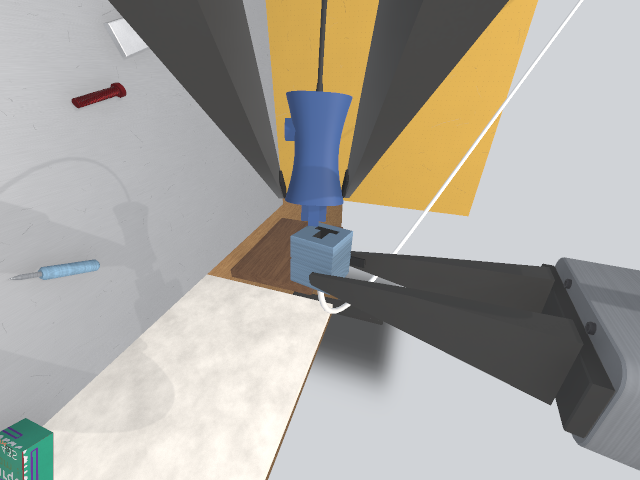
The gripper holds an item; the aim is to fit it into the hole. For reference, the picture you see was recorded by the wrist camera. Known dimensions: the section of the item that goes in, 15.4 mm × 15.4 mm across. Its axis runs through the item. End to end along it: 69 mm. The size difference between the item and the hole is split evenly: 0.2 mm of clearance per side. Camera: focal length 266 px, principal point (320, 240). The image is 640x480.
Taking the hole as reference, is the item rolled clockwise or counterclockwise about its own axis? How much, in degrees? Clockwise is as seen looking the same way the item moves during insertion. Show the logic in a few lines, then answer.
Across its leading end, its midline runs from (301, 222) to (325, 223)
Matched to the hole, that would run from (303, 220) to (323, 224)
So it's rolled about 29° counterclockwise
Answer: counterclockwise, 29°
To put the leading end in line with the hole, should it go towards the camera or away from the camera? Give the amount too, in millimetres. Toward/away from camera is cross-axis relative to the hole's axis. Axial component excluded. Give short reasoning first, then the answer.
Leading end at (313, 222), hole at (323, 233)
Gap along the axis ≈ 7.0 mm
Pushed straight in, it lands at (312, 233)
Its miss has a component of 0.6 px towards the camera
Scale that way ≈ 0.67 px/mm
Offset = 0.6 / 0.67 = 0.9 mm
Answer: away, 0.9 mm
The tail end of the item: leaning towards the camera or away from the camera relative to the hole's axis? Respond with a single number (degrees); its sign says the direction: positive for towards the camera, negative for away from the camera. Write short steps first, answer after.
If it were straight, the item would be seen about 68° from end-on
It's seen about 73° from end-on
Its tail end leans 73 - 68 = 5° away from the camera, so its leading end points towards the camera
Answer: -5
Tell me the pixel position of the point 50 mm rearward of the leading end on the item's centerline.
(317, 134)
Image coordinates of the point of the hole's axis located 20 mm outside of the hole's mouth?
(324, 202)
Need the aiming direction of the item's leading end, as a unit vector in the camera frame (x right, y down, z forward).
[-0.05, 0.94, 0.35]
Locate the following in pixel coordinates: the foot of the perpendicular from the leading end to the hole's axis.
(323, 222)
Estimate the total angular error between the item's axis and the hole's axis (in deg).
6°
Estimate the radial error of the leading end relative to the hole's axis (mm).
6.3 mm
